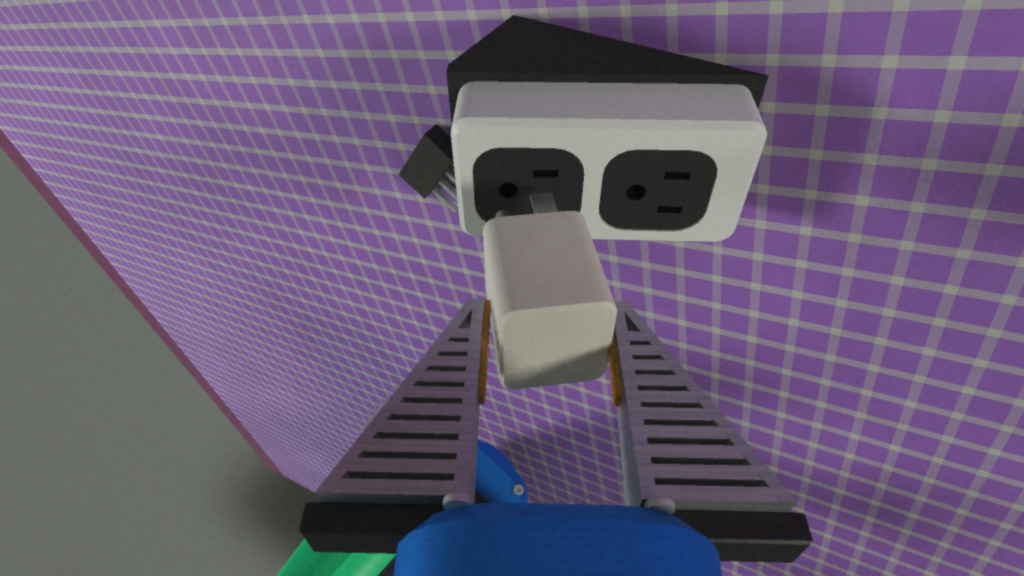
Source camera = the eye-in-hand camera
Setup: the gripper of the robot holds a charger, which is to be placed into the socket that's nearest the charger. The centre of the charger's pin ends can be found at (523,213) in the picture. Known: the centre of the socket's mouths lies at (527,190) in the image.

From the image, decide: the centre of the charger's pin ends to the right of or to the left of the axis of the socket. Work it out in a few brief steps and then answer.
Tip at (523,213), socket at (527,190)
Gap along the axis ≈ 7.5 mm
Pushed straight in, it lands at (523,197)
Its miss has a component of 3.8 px to the left
Scale that way ≈ 3.3 px/mm
Offset = 3.8 / 3.3 = 1.2 mm
Final answer: Left
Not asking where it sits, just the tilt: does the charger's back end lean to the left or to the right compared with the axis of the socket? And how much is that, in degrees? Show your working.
Tip at (523,213)
50 mm back along its center line: (554,342)
If it were straight, that would be at (515,349)
The difference has a component of 38.1 px to the right
At about 4.18 px/mm, that's 38.1 / 4.18 = 9.1 mm
Its back end leans asin(9.1 / 50) = 10° that way, so its tip points to the left
Final answer: 10 degrees right
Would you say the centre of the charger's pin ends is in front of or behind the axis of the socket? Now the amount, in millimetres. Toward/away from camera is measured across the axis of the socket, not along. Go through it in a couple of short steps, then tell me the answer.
Tip at (523,213), socket at (527,190)
Gap along the axis ≈ 7.5 mm
Pushed straight in, it lands at (523,197)
Its miss has a component of 6.9 px away from the viewer
Scale that way ≈ 2.61 px/mm
Offset = 6.9 / 2.61 = 2.6 mm
Final answer: 2.6 mm behind
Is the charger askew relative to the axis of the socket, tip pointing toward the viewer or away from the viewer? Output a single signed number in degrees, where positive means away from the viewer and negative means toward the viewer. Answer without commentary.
3
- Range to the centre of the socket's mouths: 18.5 cm
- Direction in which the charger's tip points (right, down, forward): [-0.14, -0.70, 0.70]
